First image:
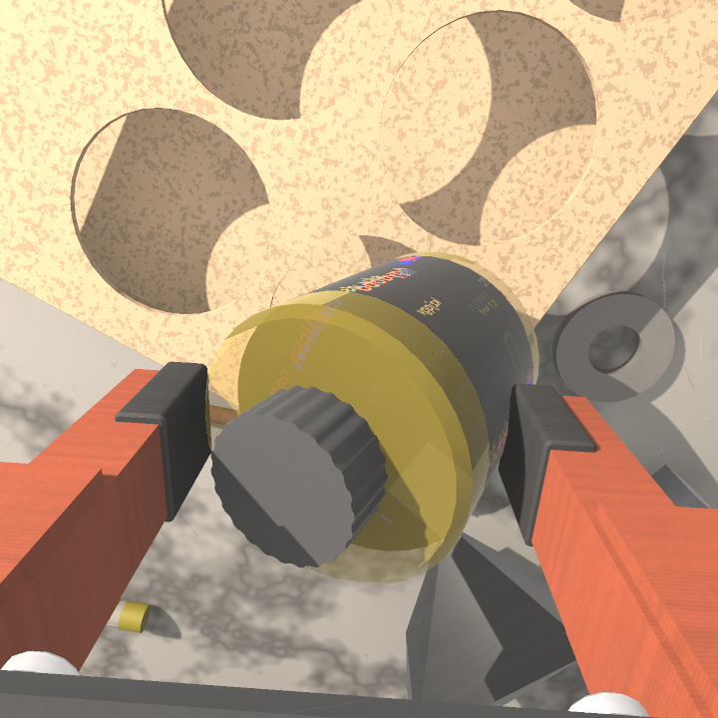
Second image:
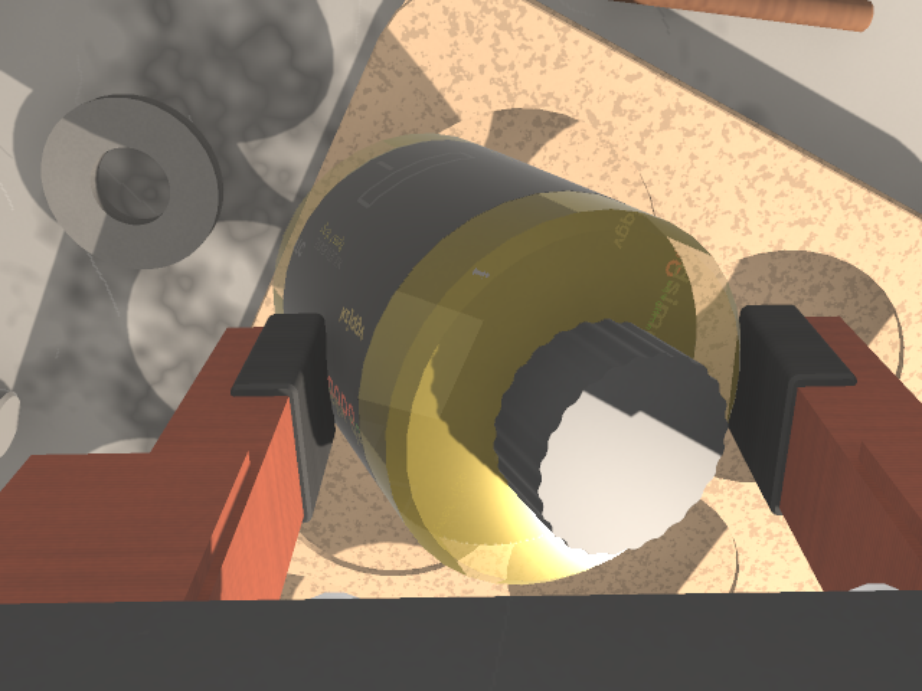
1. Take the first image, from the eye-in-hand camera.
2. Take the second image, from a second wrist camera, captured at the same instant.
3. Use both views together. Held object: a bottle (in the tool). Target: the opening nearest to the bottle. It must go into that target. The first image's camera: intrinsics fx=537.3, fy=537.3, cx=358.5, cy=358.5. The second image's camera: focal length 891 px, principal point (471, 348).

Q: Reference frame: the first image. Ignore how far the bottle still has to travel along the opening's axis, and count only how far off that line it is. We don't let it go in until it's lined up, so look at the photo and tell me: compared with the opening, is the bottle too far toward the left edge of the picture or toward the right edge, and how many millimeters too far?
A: Toward the right edge, 20.4 mm
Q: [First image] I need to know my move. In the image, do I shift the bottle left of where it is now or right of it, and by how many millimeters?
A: Left of it, 20.4 mm
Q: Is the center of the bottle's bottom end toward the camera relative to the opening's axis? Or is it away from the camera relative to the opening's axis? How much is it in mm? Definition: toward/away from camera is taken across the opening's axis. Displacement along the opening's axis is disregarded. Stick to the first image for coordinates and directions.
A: 2.9 mm away
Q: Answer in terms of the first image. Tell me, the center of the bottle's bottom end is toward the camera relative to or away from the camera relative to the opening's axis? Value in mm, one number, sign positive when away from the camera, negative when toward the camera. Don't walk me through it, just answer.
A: 2.9
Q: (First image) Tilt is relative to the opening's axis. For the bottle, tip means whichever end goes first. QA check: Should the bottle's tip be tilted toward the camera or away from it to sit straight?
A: The tip should be tilted 3° toward the camera.
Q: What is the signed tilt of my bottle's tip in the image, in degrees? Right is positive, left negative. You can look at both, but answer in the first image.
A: 25°
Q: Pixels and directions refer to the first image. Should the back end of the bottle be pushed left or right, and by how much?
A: Right, 25°
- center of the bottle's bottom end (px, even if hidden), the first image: (435, 352)
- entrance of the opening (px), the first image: (362, 331)
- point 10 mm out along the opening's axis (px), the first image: (361, 342)
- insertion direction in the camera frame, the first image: [0.04, -0.36, 0.93]
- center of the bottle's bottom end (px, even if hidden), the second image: (415, 278)
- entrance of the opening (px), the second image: (518, 249)
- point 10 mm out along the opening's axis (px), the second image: (520, 265)
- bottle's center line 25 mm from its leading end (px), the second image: (469, 322)
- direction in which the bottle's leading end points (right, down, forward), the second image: [-0.42, -0.36, 0.83]
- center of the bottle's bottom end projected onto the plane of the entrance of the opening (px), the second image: (419, 252)
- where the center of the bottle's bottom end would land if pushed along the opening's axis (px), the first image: (430, 334)
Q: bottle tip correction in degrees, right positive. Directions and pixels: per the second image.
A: 25
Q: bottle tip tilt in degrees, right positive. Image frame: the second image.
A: -25
